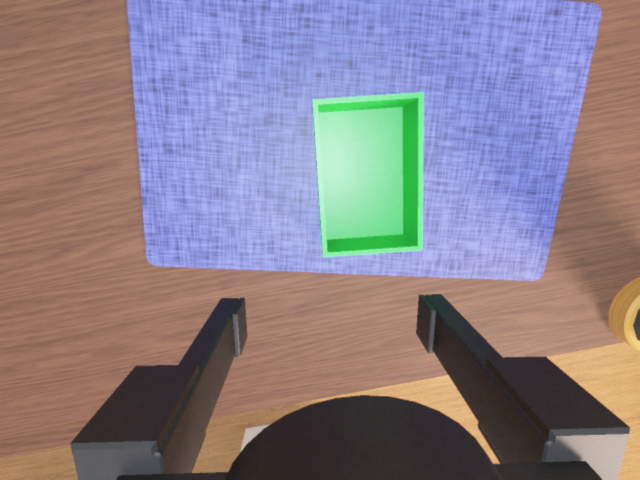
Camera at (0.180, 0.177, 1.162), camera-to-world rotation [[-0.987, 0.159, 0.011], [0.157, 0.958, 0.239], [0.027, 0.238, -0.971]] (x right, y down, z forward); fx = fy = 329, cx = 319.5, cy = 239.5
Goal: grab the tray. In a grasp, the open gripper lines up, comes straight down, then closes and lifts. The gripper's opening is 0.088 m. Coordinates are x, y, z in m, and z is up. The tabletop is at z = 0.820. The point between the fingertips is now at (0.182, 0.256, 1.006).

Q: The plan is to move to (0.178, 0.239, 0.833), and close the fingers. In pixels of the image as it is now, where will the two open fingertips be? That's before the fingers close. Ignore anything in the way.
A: (279, 221) and (365, 220)

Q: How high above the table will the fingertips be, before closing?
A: 0.013 m

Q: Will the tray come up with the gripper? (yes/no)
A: yes
